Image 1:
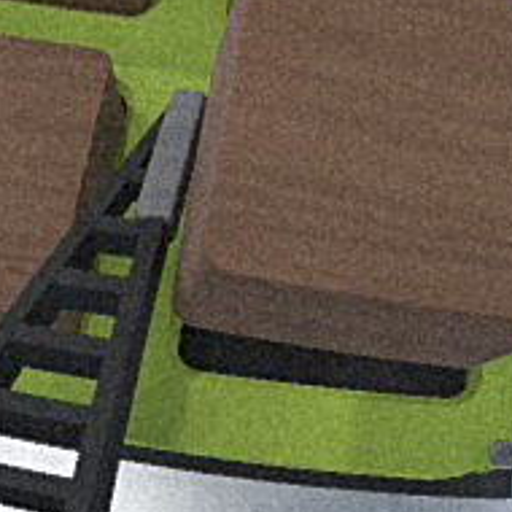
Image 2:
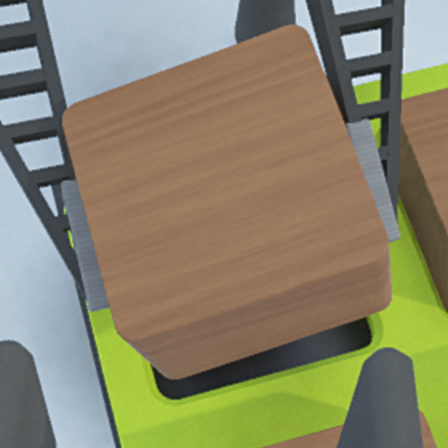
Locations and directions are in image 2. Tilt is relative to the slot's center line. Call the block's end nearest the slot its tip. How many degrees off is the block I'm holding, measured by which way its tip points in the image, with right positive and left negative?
11°
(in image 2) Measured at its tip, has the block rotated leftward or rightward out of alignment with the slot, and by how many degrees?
Rightward, 11°
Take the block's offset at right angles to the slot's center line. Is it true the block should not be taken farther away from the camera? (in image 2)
No
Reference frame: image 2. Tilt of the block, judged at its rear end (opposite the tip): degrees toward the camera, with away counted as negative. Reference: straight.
4°
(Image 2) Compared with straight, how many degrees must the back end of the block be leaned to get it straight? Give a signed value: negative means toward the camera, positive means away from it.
+4°
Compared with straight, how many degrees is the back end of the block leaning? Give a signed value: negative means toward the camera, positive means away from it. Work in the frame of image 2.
-4°
